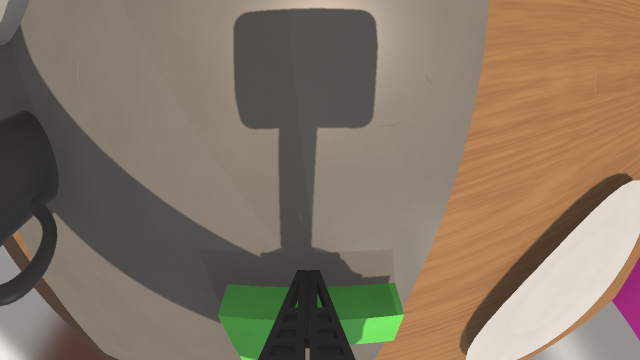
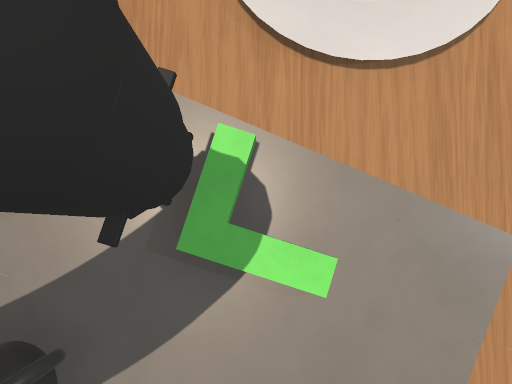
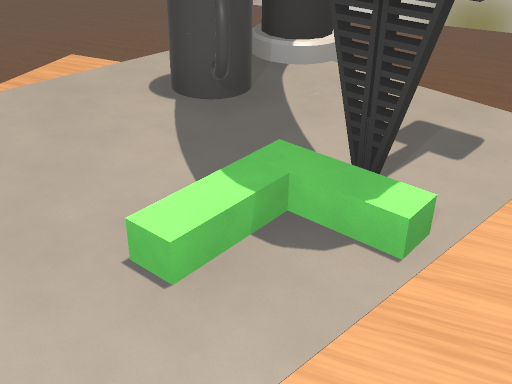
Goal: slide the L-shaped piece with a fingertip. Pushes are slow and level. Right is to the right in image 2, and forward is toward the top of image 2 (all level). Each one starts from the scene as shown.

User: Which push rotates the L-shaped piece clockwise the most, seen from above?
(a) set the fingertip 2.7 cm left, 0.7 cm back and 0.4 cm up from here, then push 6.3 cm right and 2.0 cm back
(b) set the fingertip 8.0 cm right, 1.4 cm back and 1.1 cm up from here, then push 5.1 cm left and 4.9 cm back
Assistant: (b)
